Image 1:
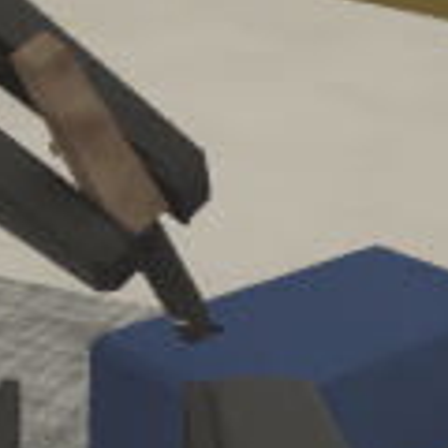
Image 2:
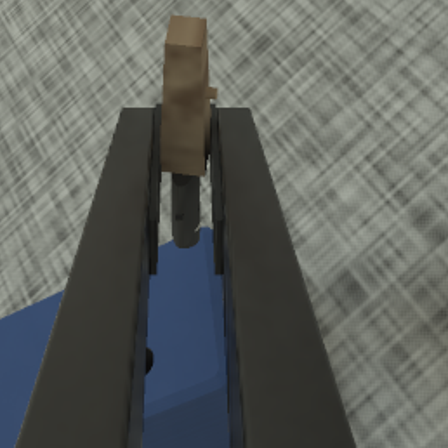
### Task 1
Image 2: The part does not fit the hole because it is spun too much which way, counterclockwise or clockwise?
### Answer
clockwise
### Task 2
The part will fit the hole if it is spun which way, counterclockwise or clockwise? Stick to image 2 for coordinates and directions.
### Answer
counterclockwise
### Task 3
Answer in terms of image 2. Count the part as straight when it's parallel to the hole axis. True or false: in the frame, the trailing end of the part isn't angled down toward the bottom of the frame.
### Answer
True
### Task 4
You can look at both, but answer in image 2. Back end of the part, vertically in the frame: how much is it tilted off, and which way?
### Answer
24°, up
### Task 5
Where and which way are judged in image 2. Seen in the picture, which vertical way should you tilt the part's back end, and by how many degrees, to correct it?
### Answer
Down, 24°
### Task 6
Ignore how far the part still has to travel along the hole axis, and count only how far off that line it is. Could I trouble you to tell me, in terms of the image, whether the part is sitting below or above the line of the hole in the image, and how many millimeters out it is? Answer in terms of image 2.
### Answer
Above, 21 mm
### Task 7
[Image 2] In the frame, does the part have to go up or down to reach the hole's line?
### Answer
It has to go down in the frame.
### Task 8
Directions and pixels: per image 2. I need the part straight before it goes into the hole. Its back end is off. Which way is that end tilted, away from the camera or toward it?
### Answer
Toward the camera.
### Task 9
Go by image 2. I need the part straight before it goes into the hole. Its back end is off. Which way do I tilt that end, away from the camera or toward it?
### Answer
Away from the camera.
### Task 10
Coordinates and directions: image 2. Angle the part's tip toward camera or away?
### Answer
toward
